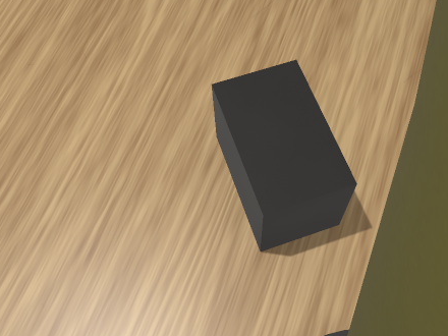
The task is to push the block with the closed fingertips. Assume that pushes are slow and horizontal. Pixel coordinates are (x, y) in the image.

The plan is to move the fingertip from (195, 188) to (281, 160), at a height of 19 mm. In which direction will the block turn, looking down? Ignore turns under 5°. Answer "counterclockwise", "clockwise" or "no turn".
no turn
